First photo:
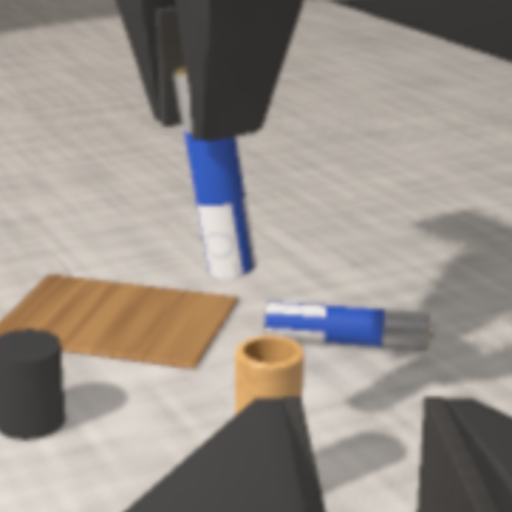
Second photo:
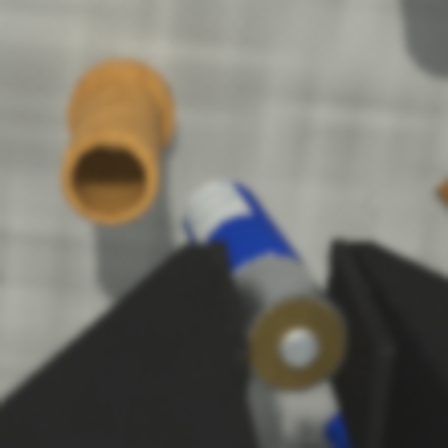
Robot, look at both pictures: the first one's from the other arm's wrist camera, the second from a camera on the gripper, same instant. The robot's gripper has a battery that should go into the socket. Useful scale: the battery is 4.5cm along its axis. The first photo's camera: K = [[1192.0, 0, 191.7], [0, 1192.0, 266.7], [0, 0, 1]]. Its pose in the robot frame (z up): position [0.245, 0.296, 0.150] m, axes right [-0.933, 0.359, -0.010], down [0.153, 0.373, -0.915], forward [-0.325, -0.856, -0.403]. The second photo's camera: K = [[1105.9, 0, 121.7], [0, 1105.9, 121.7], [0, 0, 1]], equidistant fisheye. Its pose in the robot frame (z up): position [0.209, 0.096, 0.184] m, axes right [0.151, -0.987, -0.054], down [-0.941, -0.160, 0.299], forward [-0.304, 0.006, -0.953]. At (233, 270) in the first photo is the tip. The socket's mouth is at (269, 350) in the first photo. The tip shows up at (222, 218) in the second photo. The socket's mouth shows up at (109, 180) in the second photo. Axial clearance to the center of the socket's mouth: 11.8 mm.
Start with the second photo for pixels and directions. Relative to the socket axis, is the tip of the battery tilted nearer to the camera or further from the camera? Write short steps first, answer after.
Tip at (222, 218)
30 mm back along its center line: (268, 295)
If it were straight, that would be at (230, 323)
The difference has a component of 27.6 px nearer to the camera
At about 8.25 px/mm, that's 27.6 / 8.25 = 3.3 mm
Its rear end leans asin(3.3 / 30) = 6° that way, so its tip points further from the camera
Answer: Further

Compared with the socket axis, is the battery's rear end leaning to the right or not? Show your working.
Tip at (222, 218)
30 mm back along its center line: (268, 295)
If it were straight, that would be at (230, 323)
The difference has a component of 35.4 px to the right
At about 9.23 px/mm, that's 35.4 / 9.23 = 3.8 mm
Its rear end leans asin(3.8 / 30) = 7° that way, so its tip points to the left
Answer: Yes
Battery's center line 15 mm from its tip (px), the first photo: (221, 204)
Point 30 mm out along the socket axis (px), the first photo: (272, 214)
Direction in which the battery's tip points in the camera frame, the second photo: [-0.08, -0.19, 0.98]
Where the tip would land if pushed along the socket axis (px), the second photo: (219, 186)
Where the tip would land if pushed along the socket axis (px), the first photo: (232, 320)

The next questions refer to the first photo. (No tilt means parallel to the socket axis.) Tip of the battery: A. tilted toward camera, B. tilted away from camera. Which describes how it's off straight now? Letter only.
A
